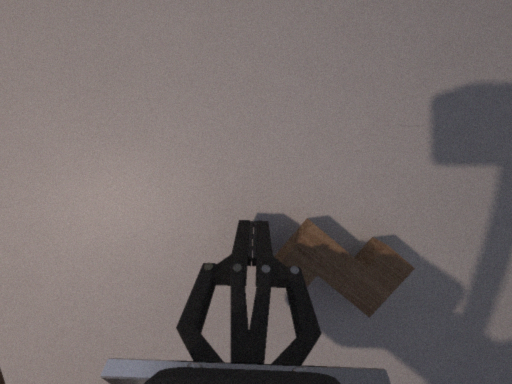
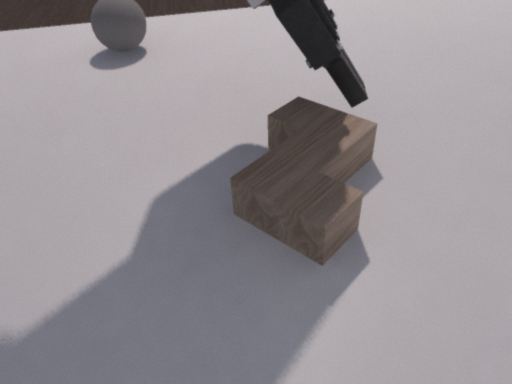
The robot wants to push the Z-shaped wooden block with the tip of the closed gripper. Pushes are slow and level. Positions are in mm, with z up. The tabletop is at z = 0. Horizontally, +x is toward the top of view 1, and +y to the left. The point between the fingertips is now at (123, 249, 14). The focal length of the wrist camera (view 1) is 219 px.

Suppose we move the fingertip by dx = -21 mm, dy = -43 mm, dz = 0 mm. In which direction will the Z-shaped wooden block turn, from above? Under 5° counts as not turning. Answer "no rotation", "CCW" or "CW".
no rotation

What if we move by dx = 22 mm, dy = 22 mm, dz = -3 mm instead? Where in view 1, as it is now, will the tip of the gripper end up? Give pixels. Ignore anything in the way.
(221, 192)
